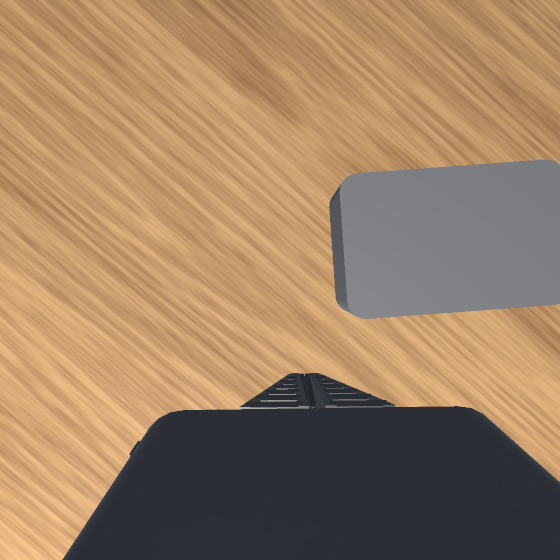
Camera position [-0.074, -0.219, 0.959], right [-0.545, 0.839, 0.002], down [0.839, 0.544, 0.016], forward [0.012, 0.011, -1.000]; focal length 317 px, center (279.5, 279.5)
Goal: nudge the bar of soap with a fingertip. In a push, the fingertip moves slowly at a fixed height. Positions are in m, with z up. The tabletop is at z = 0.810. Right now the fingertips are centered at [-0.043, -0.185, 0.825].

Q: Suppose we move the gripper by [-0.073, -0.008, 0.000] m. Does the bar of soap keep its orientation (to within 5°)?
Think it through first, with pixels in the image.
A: The push goes from [304, 379] to [383, 225].
In the image, it goes mostly up.
The center of mass is at [439, 242].
The push's line passes left of the center of mass.
Pushing up, left of the center of mass, turns it clockwise.
Answer: No.
